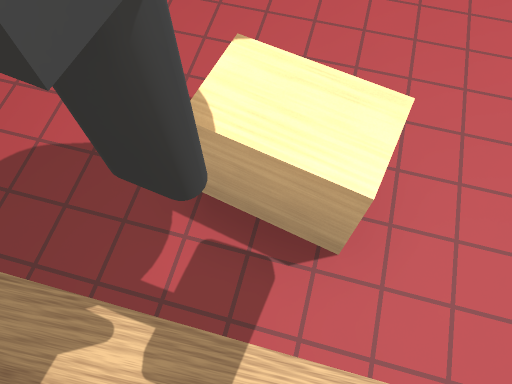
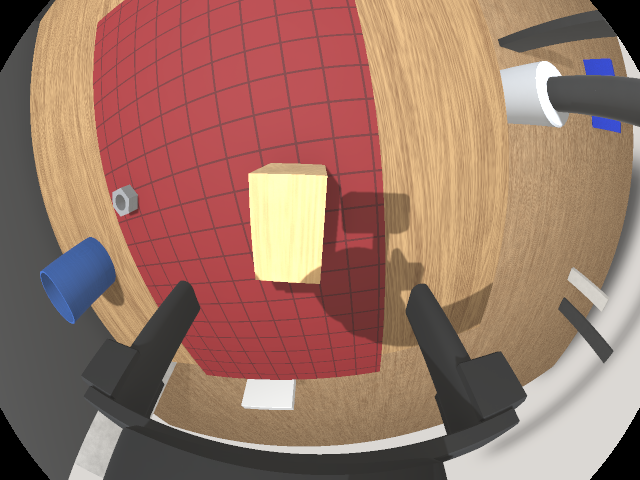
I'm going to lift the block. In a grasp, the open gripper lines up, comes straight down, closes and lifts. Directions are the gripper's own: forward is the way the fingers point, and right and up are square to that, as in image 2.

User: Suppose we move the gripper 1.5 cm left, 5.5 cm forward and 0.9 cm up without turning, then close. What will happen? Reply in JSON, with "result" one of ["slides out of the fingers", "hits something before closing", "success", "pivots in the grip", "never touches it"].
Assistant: {"result": "never touches it"}

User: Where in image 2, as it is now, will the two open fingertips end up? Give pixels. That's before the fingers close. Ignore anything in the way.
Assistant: [209, 237] and [362, 237]

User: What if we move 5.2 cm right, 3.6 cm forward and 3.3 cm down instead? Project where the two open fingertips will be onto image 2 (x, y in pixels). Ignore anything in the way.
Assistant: [302, 305] and [444, 298]

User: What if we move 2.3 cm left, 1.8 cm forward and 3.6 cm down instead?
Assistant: [195, 318] and [351, 327]
